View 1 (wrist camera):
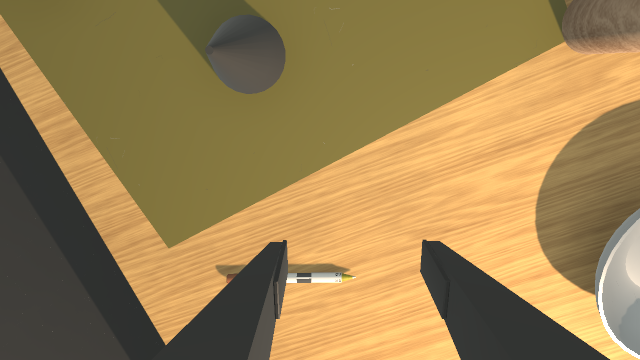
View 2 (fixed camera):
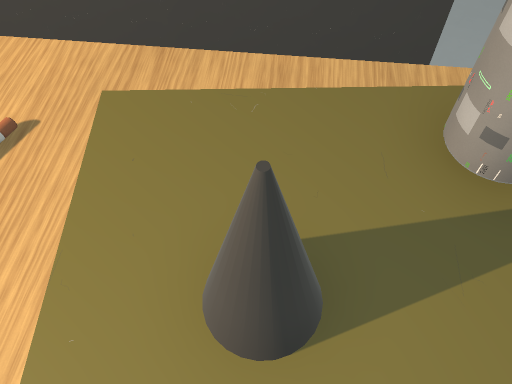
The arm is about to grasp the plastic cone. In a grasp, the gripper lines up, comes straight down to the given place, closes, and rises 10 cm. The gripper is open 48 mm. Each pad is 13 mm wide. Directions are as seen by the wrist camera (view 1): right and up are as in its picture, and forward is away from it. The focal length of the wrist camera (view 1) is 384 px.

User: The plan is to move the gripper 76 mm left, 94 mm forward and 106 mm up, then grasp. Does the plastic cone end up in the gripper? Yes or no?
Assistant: Yes

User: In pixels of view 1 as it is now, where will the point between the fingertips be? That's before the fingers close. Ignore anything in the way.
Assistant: (215, 50)

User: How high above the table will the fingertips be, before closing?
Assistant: 84 mm

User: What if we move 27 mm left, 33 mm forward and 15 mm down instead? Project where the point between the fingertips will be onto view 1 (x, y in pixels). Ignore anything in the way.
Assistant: (287, 273)

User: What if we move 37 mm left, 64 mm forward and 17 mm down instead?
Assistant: (273, 264)

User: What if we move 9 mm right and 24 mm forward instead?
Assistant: (370, 244)

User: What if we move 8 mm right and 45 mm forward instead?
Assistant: (362, 237)

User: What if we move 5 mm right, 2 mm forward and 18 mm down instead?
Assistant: (366, 303)

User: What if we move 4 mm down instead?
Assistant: (354, 266)

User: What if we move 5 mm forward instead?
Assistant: (353, 253)
